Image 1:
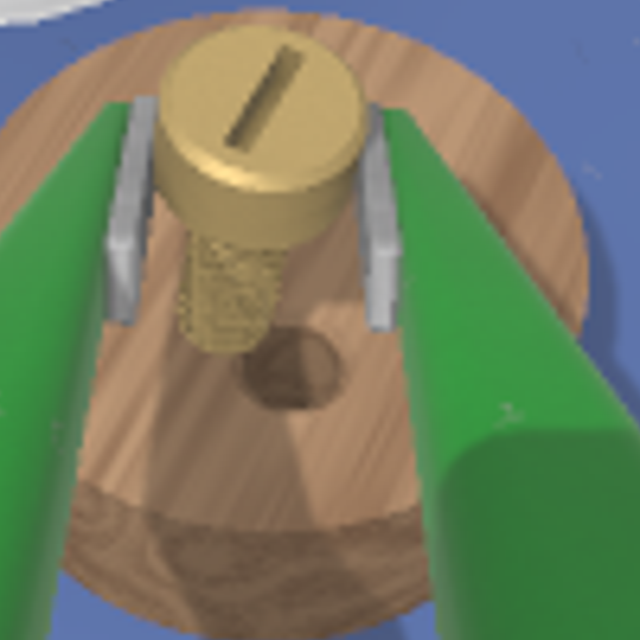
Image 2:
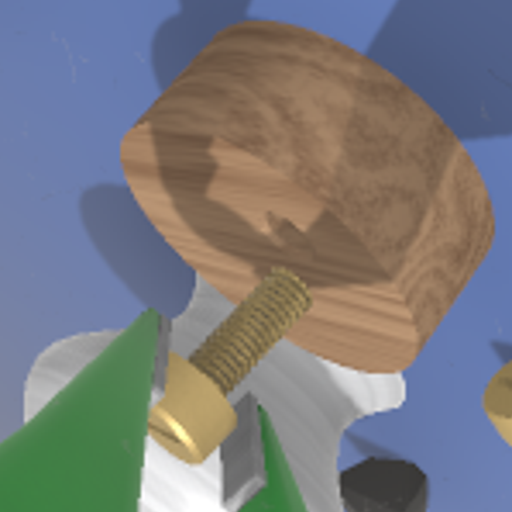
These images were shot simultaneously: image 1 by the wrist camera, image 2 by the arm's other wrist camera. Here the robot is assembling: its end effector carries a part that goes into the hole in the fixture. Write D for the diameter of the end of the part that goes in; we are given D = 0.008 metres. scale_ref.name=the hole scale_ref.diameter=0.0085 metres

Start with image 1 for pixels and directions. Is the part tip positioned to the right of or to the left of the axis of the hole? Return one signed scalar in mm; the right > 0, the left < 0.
-5.9
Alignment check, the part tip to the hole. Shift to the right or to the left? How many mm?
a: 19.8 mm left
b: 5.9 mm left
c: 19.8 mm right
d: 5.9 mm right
d
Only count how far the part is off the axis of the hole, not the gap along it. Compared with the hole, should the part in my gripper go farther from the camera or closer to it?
It should go closer to the camera.
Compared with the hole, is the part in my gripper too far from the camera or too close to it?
It's too far from the camera.
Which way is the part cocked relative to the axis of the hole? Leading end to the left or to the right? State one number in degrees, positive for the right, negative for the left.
-5.9
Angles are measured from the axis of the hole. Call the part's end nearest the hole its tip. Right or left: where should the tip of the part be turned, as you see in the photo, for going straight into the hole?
right
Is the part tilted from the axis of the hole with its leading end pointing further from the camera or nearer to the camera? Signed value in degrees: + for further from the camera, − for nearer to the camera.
0.9
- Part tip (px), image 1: [223, 316]
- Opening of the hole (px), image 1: [292, 360]
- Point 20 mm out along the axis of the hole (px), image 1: [300, 220]
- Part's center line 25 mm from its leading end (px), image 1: [259, 133]
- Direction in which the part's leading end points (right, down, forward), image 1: [-0.12, 0.61, 0.78]
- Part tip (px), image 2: [293, 286]
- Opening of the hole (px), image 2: [285, 236]
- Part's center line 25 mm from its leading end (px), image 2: [177, 408]
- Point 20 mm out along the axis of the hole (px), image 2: [202, 342]
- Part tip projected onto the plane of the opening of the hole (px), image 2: [309, 265]
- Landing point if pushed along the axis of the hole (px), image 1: [223, 343]
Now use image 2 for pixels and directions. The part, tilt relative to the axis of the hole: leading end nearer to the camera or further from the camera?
Further
